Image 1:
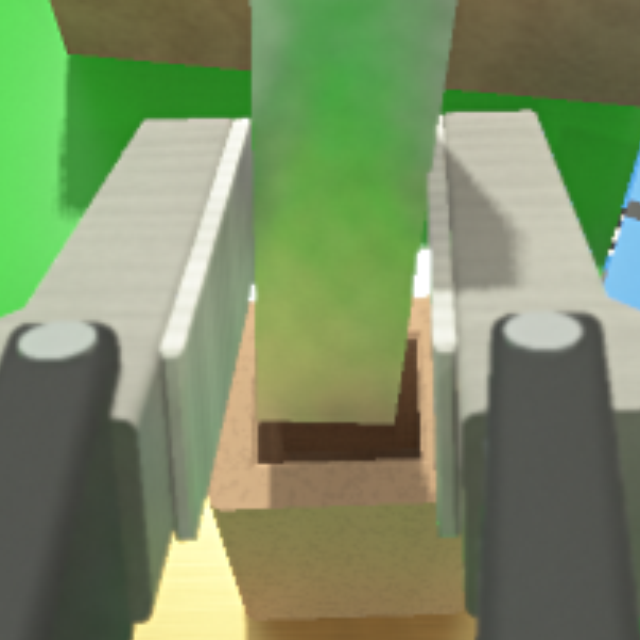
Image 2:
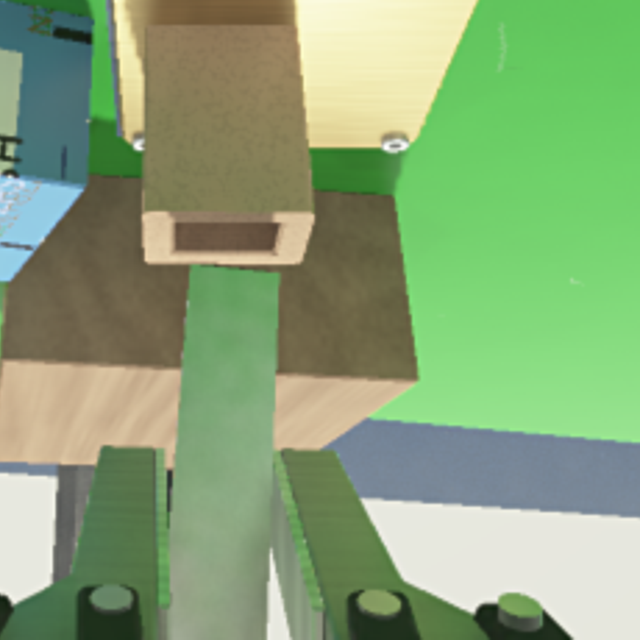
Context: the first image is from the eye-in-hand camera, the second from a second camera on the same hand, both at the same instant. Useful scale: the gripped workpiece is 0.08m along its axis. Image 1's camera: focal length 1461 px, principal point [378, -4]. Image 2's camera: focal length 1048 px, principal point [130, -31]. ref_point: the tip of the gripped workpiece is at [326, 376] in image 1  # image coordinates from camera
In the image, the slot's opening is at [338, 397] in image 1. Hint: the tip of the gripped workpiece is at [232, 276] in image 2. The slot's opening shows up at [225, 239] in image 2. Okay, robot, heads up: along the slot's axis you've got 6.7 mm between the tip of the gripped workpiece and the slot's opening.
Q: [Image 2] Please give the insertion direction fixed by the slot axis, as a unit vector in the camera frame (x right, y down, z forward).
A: [0.02, -0.82, 0.57]

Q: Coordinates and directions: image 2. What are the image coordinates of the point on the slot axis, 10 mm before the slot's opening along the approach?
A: [227, 297]

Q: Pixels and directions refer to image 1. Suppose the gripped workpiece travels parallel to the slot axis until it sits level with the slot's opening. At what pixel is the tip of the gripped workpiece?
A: [330, 404]

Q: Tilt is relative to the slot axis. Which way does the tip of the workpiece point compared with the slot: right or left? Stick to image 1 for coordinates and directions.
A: Left

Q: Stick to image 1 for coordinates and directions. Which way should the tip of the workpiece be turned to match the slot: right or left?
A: Right

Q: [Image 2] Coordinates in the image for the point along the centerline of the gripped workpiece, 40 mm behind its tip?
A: [217, 546]

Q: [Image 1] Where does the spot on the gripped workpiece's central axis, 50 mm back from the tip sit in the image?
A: [344, 93]

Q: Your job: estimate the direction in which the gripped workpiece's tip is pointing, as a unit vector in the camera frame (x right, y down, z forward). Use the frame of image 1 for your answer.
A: [-0.06, 0.65, 0.75]

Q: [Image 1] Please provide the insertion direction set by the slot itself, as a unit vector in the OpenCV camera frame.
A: [0.04, 0.65, 0.76]

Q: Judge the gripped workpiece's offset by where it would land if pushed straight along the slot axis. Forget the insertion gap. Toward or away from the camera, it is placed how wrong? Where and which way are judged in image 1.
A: Too much toward the camera

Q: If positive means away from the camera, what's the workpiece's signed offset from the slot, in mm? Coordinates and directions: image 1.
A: -0.7 mm

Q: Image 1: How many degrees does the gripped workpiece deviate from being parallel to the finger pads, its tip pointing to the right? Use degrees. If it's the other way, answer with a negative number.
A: -5

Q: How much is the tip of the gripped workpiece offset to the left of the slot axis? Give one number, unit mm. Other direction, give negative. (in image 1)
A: 1.0

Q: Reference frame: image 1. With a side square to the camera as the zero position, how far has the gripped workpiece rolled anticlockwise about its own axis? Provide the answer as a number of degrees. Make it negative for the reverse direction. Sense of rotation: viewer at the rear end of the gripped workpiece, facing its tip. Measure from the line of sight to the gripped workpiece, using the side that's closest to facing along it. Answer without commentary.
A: 2

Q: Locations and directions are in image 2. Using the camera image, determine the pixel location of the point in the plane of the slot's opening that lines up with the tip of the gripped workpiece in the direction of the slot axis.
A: [231, 237]

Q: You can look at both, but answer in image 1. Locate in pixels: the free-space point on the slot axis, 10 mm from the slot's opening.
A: [333, 355]
